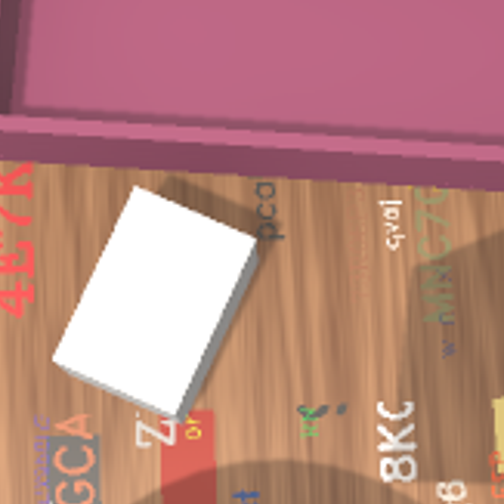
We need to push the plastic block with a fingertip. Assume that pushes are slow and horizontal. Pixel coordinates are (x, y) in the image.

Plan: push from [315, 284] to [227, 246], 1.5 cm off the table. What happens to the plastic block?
It slides, and turns counterclockwise by about 20° (seen from above).
